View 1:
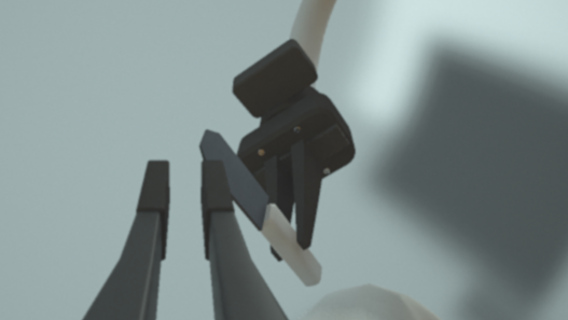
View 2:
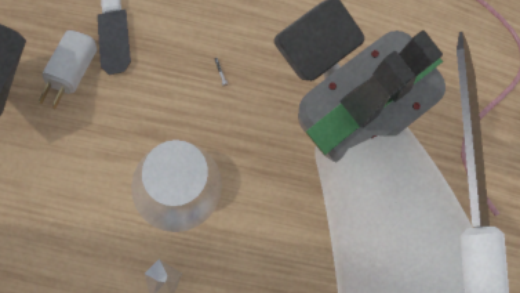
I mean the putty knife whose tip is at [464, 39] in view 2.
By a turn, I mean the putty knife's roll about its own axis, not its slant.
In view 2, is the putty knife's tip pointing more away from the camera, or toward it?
Away
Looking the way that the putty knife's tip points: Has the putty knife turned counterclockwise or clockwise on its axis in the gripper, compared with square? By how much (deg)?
Counterclockwise, 10 degrees
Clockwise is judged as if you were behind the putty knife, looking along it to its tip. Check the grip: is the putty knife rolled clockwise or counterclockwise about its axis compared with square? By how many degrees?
Counterclockwise, 10 degrees
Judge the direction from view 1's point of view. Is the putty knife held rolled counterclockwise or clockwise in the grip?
Clockwise
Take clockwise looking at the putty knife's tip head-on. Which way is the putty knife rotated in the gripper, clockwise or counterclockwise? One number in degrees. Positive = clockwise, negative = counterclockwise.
10
